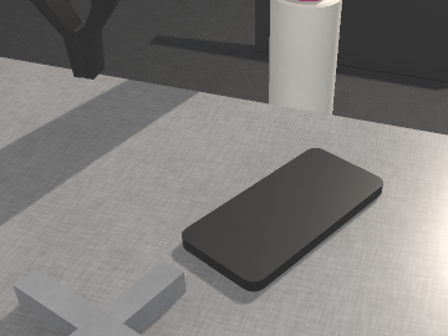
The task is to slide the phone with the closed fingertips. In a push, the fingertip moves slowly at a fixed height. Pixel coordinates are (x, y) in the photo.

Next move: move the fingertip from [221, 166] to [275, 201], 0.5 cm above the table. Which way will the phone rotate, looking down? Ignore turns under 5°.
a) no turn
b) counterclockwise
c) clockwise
a
